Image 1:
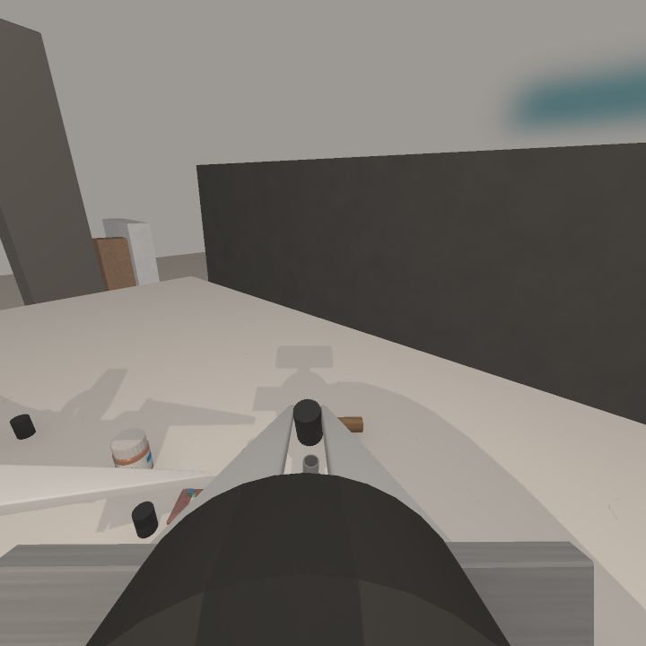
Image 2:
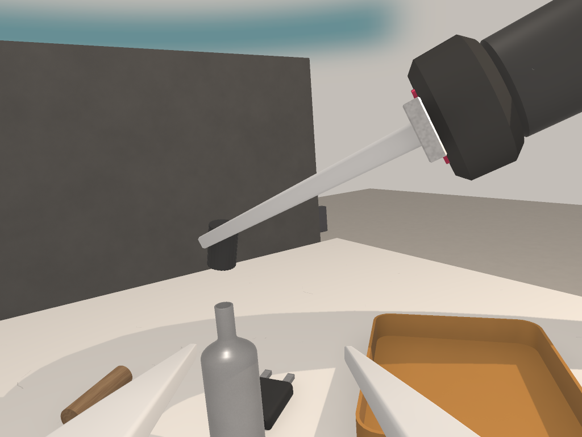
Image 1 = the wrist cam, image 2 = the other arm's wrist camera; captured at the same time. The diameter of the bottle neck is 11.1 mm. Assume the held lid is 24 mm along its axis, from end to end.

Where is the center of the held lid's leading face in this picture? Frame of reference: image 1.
[310, 434]
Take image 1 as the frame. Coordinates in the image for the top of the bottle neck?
[311, 460]
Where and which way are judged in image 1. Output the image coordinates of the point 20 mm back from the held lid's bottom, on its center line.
[307, 414]
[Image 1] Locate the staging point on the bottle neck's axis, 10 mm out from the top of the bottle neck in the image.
[311, 449]
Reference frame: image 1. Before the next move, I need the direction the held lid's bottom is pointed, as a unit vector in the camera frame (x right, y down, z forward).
[0.06, 0.81, 0.58]
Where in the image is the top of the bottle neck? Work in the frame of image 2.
[223, 305]
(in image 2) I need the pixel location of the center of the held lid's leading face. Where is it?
[221, 263]
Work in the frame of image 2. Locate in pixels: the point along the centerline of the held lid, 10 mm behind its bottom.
[222, 248]
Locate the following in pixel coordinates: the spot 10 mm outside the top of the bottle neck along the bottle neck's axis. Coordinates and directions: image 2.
[221, 289]
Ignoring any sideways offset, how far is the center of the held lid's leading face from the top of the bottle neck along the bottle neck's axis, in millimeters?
26.0 mm
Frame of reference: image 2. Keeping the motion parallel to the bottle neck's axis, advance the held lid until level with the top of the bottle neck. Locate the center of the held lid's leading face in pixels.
[226, 306]
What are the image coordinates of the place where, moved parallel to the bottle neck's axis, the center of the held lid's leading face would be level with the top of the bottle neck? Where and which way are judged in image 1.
[308, 463]
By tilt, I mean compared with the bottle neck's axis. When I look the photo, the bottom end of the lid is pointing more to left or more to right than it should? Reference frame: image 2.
left
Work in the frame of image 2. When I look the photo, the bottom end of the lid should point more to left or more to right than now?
right
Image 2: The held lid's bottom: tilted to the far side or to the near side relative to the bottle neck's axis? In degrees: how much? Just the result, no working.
Far side, 12.0 degrees
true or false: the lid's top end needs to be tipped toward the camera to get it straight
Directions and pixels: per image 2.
false
